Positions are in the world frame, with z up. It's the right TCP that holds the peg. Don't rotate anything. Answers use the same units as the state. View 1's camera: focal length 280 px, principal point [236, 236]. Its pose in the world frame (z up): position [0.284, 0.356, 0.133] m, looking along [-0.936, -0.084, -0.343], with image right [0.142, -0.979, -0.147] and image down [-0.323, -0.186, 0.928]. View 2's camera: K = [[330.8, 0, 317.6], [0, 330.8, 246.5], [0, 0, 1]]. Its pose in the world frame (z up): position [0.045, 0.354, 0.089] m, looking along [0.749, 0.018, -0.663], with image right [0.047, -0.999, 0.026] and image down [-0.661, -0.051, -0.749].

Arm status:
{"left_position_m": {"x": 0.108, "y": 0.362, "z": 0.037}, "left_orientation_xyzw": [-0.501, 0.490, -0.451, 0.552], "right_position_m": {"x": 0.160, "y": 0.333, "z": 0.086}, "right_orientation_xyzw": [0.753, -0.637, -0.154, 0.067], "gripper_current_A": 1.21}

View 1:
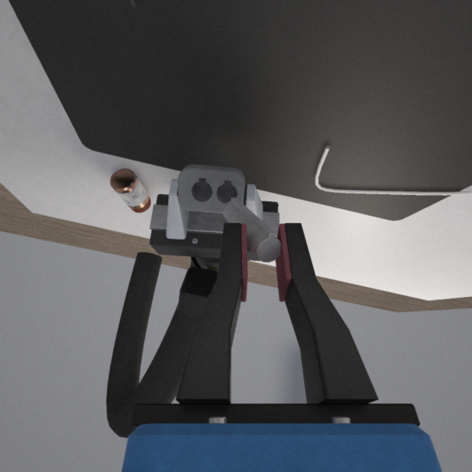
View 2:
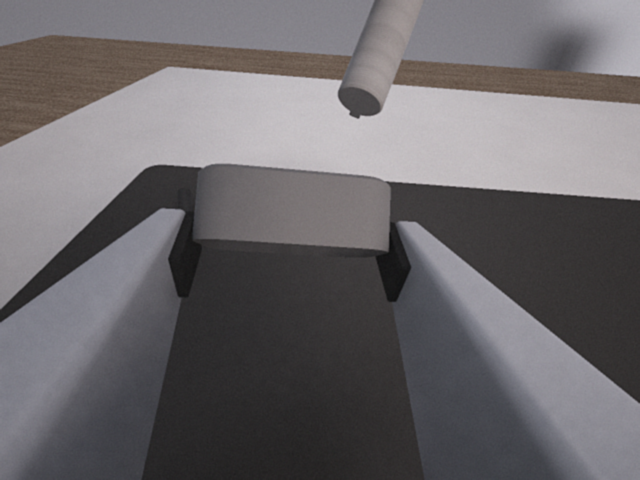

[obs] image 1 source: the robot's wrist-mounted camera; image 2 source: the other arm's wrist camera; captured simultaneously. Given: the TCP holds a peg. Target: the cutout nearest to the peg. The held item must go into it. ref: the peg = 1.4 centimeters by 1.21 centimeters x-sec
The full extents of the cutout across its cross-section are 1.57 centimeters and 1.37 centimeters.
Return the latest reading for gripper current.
1.21 A

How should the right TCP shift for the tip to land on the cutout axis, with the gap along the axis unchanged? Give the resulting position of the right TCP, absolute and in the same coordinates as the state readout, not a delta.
{"x": 0.163, "y": 0.337, "z": 0.083}
